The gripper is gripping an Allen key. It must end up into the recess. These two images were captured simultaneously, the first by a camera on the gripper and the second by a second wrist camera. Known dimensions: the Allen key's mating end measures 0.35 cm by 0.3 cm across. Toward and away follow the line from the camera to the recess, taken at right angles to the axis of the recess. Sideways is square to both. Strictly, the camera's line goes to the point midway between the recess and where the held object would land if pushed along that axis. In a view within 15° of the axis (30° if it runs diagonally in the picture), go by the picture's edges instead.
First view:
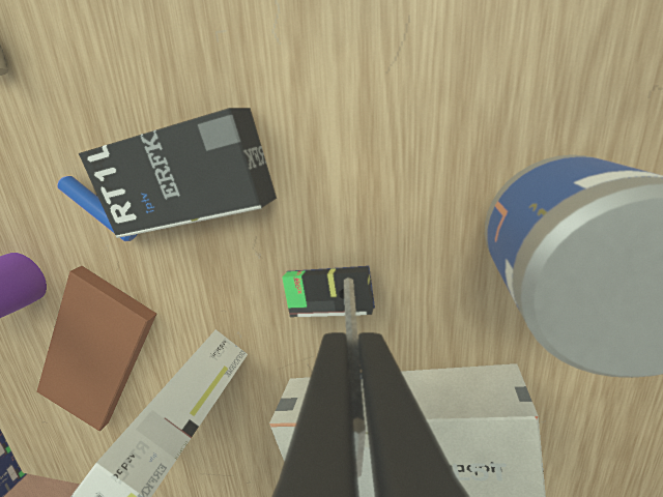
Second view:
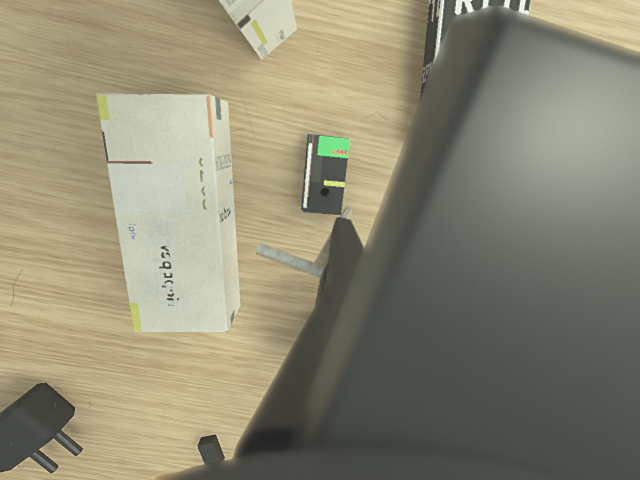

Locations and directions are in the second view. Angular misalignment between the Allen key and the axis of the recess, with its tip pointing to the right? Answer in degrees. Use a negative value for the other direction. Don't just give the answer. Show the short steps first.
Tip at (348, 210)
50 mm back along its center line: (316, 270)
If it were straight, that would be at (377, 248)
The difference has a component of 58.4 px to the left
At about 3.67 px/mm, that's 58.4 / 3.67 = 15.9 mm
Its rear end leans asin(15.9 / 50) = 19° that way, so its tip points to the right
Answer: 19

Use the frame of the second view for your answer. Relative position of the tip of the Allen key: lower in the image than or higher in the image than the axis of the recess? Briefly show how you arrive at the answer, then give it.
Tip at (348, 210), recess at (324, 192)
Gap along the axis ≈ 10.9 mm
Pushed straight in, it lands at (344, 205)
Its miss has a component of 13.3 px toward the bottom of the picture
Scale that way ≈ 2.31 px/mm
Offset = 13.3 / 2.31 = 5.8 mm
Answer: Lower

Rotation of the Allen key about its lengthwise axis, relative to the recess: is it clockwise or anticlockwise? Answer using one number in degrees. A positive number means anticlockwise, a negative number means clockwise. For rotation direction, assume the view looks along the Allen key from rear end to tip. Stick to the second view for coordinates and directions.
-10

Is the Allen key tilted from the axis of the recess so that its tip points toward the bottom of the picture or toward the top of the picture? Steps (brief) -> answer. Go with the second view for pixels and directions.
Tip at (348, 210)
50 mm back along its center line: (316, 270)
If it were straight, that would be at (377, 248)
The difference has a component of 23.9 px toward the bottom of the picture
At about 3.49 px/mm, that's 23.9 / 3.49 = 6.8 mm
Its rear end leans asin(6.8 / 50) = 8° that way, so its tip points toward the top of the picture
Answer: Up
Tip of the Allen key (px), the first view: (348, 281)
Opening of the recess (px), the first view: (343, 294)
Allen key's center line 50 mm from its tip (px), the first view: (357, 429)
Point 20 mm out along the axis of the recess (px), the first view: (331, 320)
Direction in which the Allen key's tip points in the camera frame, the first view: [0.00, -0.55, 0.84]
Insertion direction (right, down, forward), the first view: [0.22, -0.29, 0.93]
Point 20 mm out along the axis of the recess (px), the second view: (329, 200)
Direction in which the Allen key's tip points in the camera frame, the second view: [0.25, -0.40, 0.88]
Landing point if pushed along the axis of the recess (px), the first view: (353, 270)
